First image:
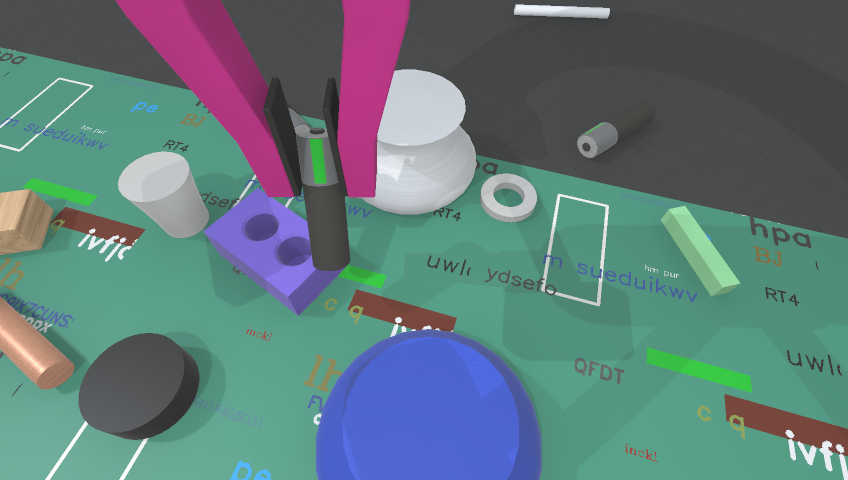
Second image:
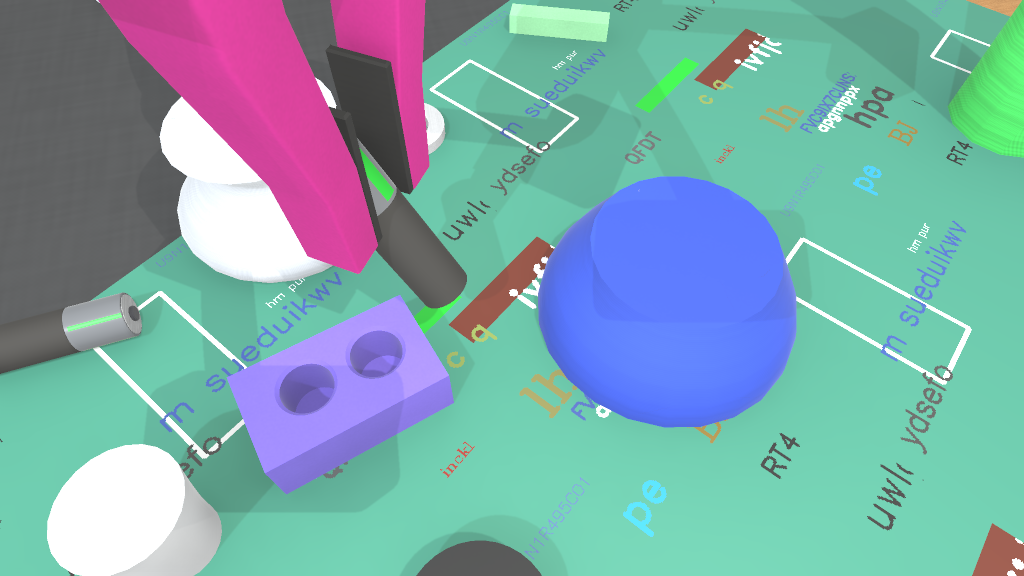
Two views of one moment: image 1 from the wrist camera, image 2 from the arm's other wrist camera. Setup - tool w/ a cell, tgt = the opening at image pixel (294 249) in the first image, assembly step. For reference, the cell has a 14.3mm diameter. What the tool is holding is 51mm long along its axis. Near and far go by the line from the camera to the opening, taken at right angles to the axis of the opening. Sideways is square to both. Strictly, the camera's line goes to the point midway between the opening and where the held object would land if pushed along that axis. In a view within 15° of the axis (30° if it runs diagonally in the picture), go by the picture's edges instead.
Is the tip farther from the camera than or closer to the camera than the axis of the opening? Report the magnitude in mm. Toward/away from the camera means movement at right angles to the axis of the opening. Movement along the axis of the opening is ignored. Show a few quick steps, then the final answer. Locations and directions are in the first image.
The first image: tip at [331, 262], opening at [294, 249]
The second image: tip at [445, 288], opening at [375, 351]
Let g be the gap along the axis, d the offset away from the first image's camera, and s the offset to the right in the first image
s ≈ 12.1 mm
In the first image it looks -10.1 mm out along the axis: 0.58 g + 0.81 d - 0.04 s = -10.1
In the second image it looks 23.7 mm across the axis (right is positive): -0.93 d + 0.37 s = 23.7
Solving: g = 12.3 mm, d = -20.7 mm
=> Closer, 20.7 mm
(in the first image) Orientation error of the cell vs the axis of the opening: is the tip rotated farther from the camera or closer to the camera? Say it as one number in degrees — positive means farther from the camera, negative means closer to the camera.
-28
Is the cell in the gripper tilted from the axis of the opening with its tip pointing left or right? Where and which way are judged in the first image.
Left
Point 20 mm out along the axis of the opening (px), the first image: [282, 222]
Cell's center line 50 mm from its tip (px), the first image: [317, 132]
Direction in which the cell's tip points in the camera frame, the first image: [0.00, 0.90, 0.44]
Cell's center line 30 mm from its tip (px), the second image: [381, 213]
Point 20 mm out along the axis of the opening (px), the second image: [361, 314]
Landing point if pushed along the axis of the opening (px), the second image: [449, 312]
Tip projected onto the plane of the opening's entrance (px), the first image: [336, 278]
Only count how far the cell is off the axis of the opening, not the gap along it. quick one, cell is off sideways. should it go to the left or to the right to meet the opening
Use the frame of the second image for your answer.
to the left
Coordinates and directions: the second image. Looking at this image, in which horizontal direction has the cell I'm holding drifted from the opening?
To the right.
